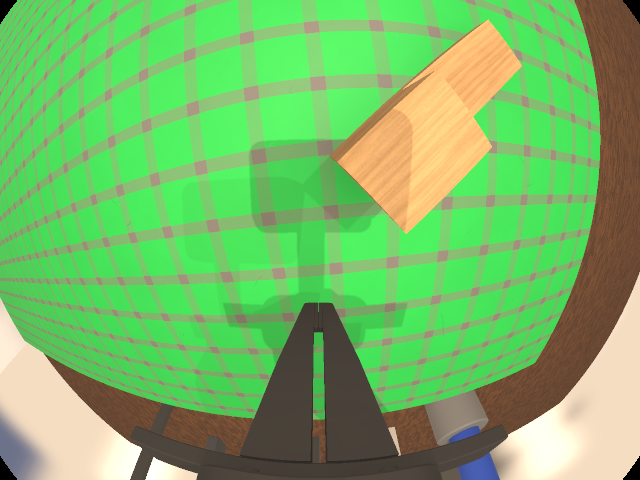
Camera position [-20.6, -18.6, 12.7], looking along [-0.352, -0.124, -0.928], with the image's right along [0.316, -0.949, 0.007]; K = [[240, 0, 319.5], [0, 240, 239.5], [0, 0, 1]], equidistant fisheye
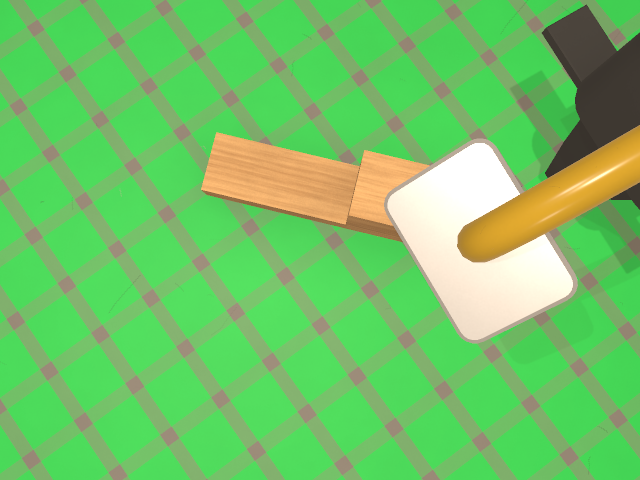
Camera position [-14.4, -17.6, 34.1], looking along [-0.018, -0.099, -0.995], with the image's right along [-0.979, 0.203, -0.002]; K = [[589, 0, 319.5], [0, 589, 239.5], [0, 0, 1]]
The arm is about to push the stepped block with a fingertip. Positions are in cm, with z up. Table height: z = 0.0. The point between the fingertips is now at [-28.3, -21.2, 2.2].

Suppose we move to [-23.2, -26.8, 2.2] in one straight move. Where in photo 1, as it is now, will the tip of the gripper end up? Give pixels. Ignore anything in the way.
[447, 252]

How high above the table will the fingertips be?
2.2 cm

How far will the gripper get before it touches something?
All the way

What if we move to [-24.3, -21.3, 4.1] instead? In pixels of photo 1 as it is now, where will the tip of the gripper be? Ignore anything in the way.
[352, 260]

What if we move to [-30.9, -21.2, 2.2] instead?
[304, 336]

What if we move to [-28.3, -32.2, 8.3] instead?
[505, 399]

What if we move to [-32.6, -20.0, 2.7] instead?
[279, 355]

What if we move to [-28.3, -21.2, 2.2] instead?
[317, 306]
